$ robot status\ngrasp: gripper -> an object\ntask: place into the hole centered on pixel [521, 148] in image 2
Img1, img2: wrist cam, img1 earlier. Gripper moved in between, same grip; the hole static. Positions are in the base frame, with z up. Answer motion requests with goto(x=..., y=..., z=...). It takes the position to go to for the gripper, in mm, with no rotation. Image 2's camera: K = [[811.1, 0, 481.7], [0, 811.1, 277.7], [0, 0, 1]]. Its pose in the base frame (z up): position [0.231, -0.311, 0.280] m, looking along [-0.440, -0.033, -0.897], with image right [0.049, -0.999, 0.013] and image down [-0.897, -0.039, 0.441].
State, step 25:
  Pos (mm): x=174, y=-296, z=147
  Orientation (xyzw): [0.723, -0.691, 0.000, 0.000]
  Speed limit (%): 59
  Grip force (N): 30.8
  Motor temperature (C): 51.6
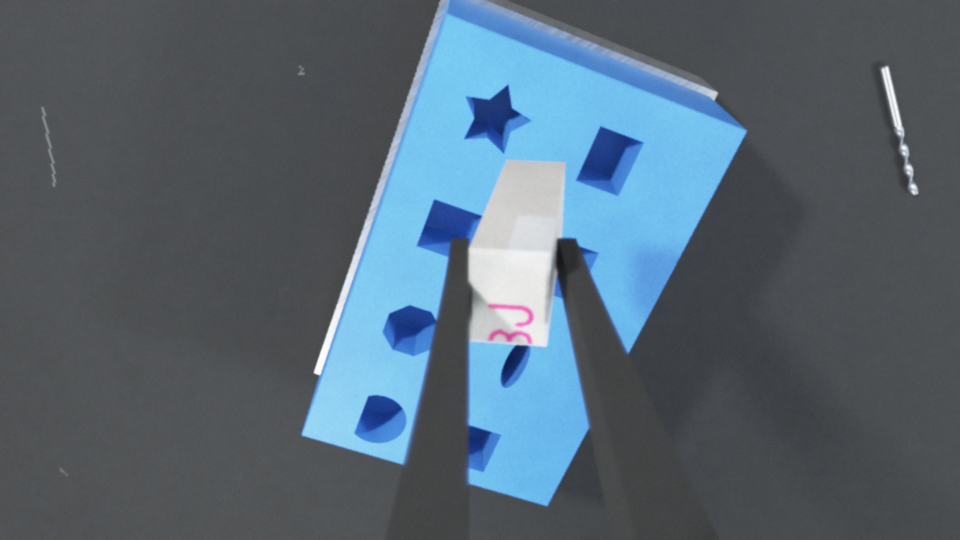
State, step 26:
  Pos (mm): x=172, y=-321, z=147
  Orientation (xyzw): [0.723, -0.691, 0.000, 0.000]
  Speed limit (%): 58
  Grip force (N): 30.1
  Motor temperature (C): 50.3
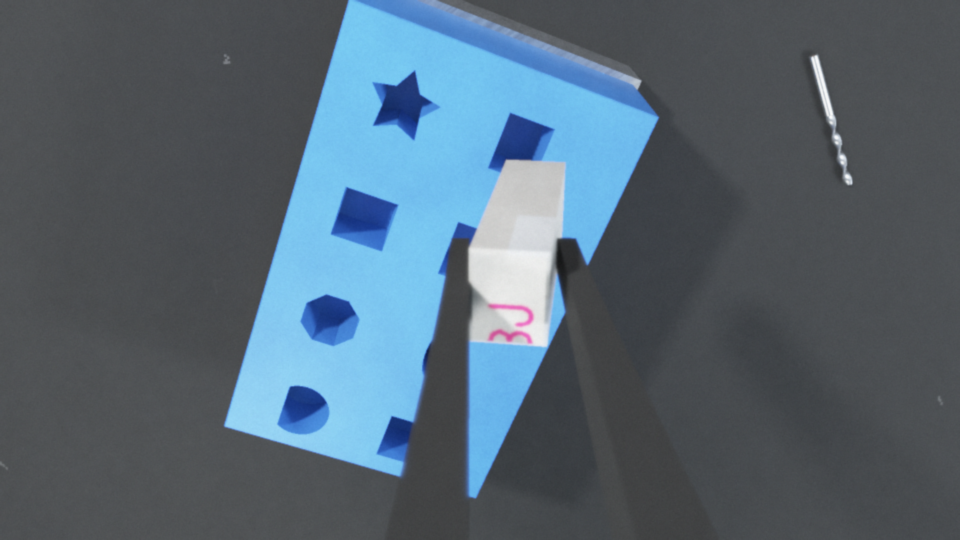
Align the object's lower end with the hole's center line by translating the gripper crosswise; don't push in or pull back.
goto(x=166, y=-321, z=147)

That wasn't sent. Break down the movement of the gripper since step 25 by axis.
x=-2, y=-25, z=0
